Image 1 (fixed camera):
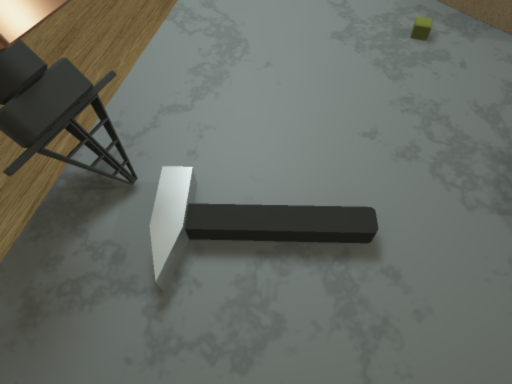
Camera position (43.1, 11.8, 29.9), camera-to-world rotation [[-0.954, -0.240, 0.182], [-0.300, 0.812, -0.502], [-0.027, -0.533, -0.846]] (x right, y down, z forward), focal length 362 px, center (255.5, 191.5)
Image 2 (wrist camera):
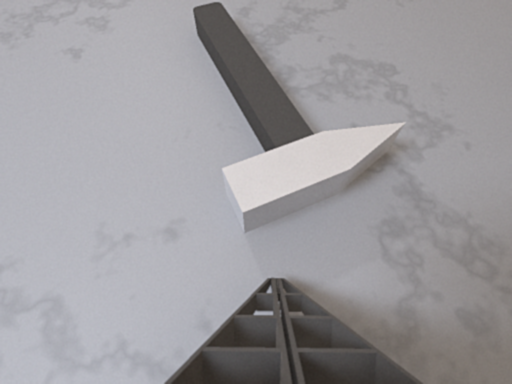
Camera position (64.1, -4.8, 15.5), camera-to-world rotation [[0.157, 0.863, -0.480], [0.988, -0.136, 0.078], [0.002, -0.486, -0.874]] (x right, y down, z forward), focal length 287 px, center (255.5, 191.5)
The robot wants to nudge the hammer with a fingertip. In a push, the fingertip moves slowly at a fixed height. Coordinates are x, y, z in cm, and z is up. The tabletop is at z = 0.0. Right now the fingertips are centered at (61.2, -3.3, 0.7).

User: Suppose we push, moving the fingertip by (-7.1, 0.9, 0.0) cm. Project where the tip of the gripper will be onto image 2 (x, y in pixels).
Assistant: (268, 164)

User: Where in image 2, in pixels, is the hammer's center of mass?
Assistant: (297, 163)

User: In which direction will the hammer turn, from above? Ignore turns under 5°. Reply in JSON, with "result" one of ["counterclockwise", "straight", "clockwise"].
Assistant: {"result": "clockwise"}

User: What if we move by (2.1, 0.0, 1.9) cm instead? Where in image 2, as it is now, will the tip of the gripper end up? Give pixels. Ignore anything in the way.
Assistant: (288, 322)
